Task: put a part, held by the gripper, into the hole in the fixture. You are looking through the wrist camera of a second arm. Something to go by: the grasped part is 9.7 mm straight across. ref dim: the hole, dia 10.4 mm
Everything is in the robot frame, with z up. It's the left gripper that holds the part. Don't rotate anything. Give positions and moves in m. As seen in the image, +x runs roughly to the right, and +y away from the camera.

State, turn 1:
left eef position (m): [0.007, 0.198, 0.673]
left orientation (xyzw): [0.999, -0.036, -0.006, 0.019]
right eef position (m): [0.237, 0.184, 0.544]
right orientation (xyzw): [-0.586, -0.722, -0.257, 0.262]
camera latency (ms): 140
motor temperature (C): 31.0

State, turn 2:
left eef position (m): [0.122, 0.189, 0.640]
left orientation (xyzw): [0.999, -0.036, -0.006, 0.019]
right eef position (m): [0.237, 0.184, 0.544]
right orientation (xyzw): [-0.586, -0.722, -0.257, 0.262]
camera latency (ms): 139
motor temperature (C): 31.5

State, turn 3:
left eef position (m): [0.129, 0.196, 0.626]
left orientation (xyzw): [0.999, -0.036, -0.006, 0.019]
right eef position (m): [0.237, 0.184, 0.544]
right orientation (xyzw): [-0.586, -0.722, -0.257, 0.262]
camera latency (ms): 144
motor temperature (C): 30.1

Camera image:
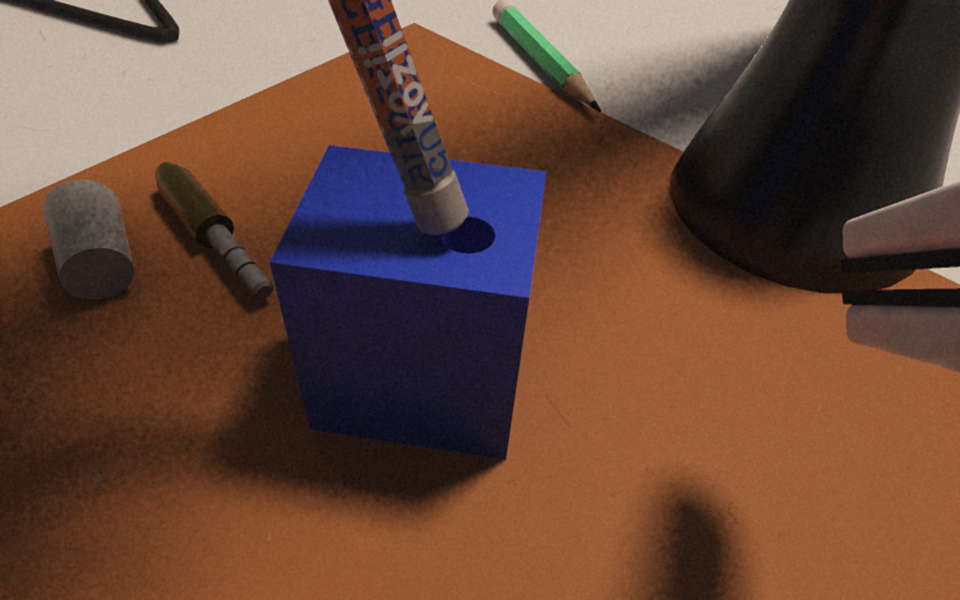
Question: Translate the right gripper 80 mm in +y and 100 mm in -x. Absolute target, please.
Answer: [0.137, 0.264, 0.544]

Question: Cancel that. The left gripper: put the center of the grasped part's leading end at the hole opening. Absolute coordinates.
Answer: [0.133, 0.197, 0.623]
